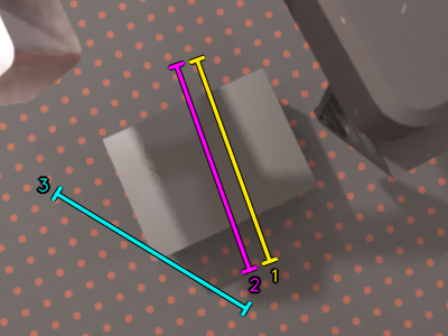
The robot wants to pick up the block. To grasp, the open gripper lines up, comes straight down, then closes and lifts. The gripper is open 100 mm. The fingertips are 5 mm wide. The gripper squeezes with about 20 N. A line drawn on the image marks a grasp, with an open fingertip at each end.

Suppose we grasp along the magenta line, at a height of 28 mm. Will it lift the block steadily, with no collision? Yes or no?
Yes
